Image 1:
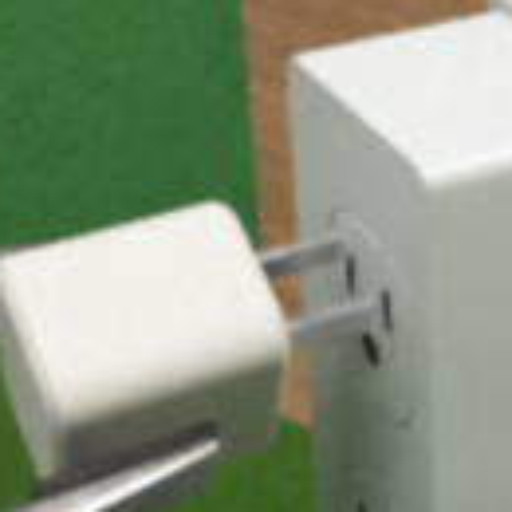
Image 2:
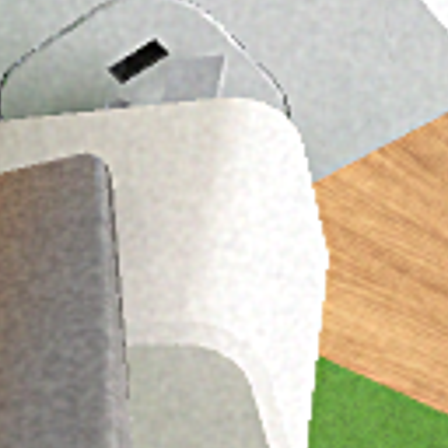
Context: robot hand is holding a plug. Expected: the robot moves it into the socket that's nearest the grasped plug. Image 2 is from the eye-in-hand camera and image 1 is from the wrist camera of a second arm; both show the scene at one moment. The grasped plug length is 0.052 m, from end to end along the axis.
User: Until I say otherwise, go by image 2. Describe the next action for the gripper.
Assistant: Tilt the plug's rear end 3° right, pivoting on its leading end. Turn it 27° counterclockwise, as seen from its rear end. Shift the plug 3.3 mm left and 4.0 mm farther from the camera. Then guide it straight in.
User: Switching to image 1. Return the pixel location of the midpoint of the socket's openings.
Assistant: [369, 319]
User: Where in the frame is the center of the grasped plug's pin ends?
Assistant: [352, 295]
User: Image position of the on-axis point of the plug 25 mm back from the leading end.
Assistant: [200, 341]
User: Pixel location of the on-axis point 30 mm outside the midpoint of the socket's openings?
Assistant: [191, 373]
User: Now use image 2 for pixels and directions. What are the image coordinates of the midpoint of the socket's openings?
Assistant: [140, 115]
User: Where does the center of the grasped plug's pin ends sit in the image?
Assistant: [169, 108]
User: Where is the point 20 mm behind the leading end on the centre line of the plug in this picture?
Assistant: [141, 220]
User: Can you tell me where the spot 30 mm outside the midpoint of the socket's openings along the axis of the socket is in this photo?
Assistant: [106, 288]
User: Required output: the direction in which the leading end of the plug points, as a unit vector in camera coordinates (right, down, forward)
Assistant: [0.23, -0.68, 0.69]
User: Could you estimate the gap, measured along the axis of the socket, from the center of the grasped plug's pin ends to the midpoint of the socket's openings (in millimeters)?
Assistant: 2.7
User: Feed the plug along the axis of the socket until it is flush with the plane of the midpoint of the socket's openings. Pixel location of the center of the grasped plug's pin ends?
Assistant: [172, 94]
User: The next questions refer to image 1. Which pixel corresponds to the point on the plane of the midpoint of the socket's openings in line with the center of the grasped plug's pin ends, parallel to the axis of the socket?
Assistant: [367, 291]
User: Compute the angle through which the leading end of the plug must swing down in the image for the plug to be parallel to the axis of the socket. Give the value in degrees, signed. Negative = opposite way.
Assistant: 1
